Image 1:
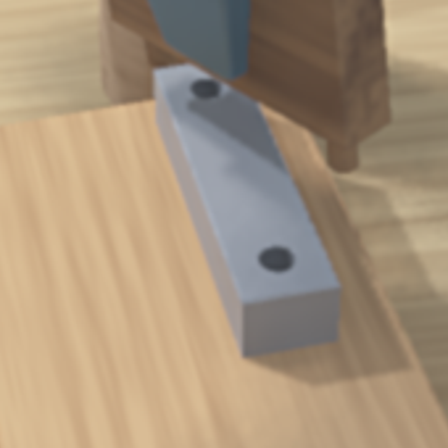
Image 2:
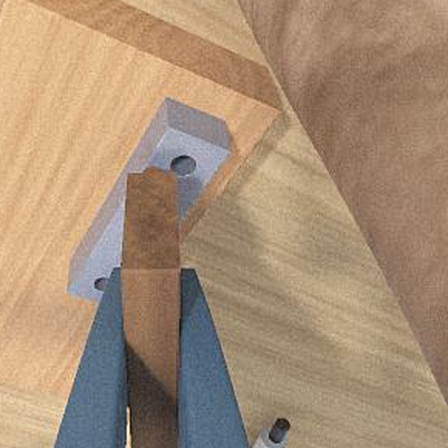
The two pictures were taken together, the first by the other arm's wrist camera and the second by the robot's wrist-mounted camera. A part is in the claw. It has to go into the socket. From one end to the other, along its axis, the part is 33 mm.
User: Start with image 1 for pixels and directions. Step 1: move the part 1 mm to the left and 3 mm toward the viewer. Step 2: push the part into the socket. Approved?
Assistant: Not yet. Tilt the part's rear end 6° to the right and 3° toward the viewer, pivoting on its leading end. Twist it 27° clockwise, as seen from its rear end. Then make that move, and slide it straight in.

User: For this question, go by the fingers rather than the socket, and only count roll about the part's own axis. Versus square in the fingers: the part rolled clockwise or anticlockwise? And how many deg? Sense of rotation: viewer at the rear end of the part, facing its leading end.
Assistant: anticlockwise, 1°
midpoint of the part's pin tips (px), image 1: (247,112)
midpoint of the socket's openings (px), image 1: (239,168)
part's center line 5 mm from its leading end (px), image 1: (244,83)
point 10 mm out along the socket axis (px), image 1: (239,113)
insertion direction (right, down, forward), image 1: [0.07, 0.79, 0.61]
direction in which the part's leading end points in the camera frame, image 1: [0.16, 0.82, 0.55]
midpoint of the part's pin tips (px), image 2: (154,253)
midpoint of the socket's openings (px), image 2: (140,230)
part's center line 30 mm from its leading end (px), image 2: (152,371)
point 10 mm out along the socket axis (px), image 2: (141,265)
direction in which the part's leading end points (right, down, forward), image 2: [0.03, -0.61, 0.79]
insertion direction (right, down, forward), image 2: [-0.02, -0.69, 0.72]
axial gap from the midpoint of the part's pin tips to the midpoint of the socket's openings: 8 mm
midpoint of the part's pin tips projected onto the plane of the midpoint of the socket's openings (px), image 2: (152,226)
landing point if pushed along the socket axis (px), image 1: (247,155)
